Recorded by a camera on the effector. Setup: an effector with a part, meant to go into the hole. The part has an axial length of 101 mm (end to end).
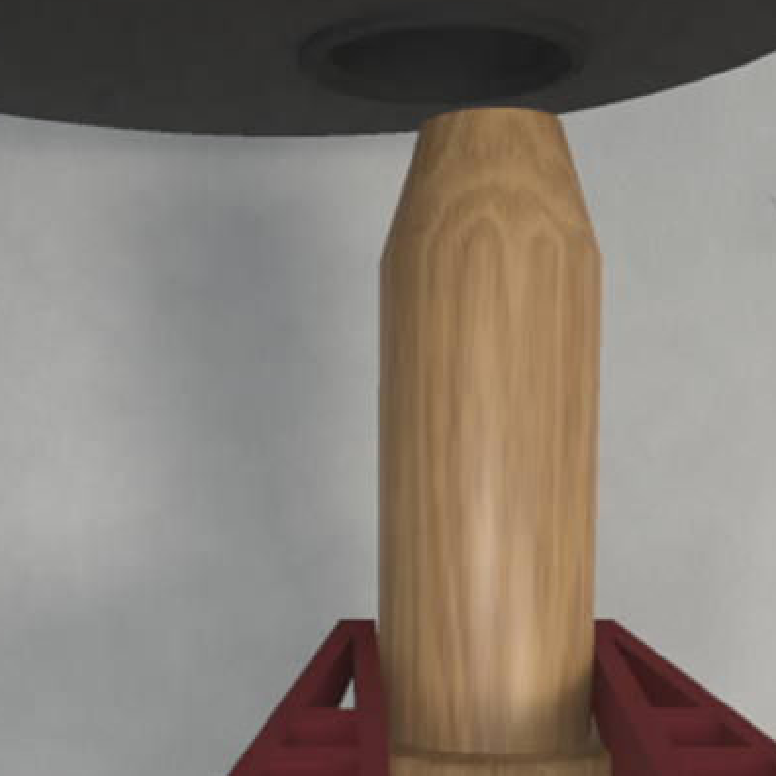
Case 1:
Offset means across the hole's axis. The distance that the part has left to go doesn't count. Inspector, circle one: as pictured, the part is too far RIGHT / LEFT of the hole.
Right
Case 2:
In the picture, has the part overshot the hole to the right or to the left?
It has overshot to the right.
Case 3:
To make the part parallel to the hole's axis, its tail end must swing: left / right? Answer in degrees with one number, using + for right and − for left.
0
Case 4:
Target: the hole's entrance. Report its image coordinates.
[442, 68]
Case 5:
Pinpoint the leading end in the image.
[491, 125]
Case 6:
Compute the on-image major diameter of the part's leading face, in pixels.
141
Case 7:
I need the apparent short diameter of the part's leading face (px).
33
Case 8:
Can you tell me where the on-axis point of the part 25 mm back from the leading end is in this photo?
[488, 351]
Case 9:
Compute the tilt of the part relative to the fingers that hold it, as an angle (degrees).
73
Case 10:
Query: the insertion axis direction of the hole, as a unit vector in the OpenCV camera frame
[0.00, -0.99, -0.11]
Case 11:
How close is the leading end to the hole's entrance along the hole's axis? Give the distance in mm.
6 mm
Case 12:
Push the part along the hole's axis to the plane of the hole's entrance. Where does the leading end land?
[492, 68]
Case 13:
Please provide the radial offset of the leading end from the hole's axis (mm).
6
